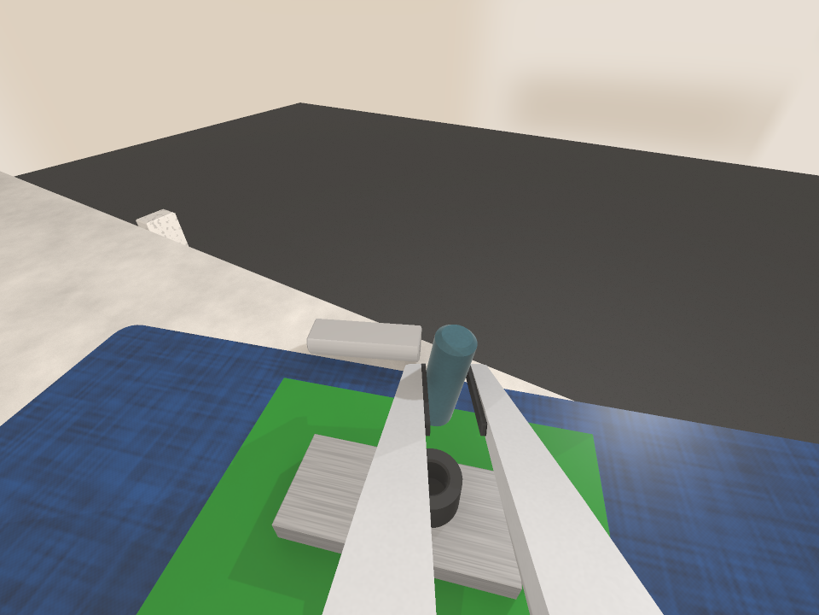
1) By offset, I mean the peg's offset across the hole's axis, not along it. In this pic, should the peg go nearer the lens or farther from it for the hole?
Nearer

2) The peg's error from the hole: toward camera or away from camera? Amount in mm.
Away from camera, 8 mm.

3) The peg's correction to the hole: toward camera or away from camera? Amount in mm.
Toward camera, 8 mm.

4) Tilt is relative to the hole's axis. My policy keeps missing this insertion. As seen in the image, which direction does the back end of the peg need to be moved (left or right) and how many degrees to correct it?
Left, 8 degrees

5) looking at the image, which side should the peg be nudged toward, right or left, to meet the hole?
right

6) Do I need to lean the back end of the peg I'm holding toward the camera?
No.
